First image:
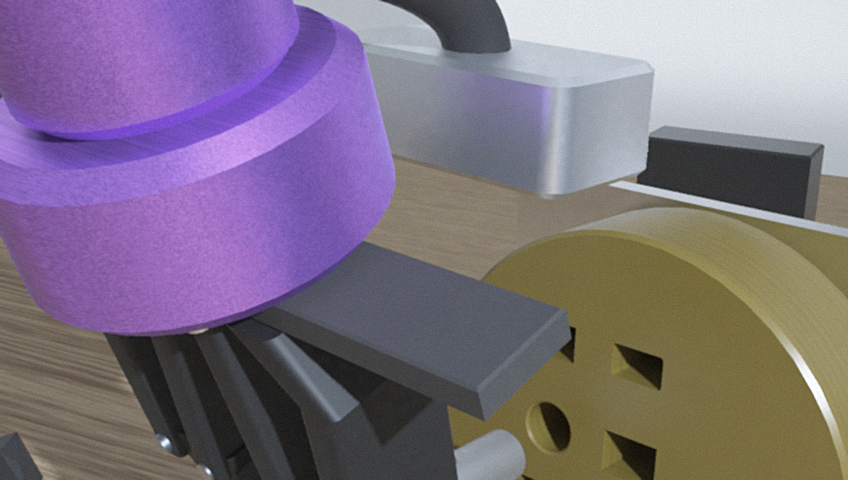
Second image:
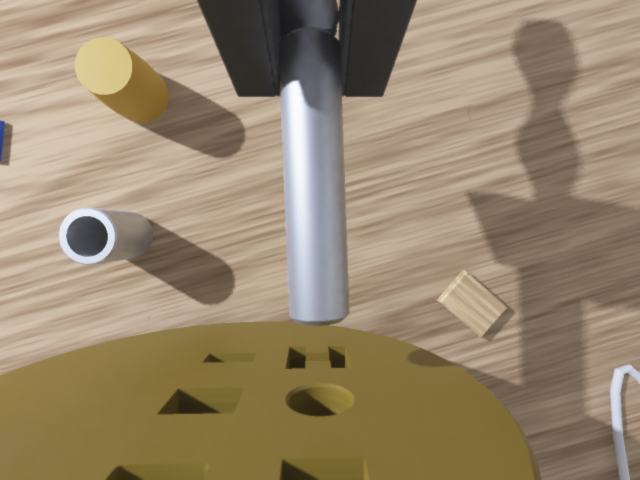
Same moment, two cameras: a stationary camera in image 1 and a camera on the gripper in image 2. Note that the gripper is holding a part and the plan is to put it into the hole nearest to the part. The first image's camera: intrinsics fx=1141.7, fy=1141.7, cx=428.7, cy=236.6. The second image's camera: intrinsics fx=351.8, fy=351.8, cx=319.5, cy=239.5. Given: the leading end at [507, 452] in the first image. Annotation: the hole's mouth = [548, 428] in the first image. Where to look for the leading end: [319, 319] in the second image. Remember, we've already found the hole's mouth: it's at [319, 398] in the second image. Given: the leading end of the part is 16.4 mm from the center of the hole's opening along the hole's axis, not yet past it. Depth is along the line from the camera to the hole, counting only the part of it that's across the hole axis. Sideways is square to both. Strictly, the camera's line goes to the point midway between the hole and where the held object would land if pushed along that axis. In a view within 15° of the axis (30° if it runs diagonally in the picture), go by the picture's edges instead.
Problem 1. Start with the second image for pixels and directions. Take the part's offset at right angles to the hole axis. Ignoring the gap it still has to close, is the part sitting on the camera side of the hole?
No
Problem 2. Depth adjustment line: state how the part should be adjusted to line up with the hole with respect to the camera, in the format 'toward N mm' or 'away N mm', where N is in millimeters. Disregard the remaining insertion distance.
toward 1 mm
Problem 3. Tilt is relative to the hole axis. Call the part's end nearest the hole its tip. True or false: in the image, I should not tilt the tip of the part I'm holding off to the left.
False
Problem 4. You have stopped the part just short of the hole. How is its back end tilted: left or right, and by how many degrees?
Left, 2°
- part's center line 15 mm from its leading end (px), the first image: [468, 474]
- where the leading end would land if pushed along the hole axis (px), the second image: [319, 395]
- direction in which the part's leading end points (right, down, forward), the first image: [0.65, -0.19, 0.73]
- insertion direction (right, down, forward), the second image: [0.00, 1.00, 0.03]
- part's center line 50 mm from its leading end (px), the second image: [310, 82]
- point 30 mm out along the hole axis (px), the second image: [319, 256]
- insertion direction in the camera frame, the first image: [0.68, -0.18, 0.71]
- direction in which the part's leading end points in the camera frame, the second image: [0.04, 1.00, 0.03]
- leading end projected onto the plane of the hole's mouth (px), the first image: [547, 432]
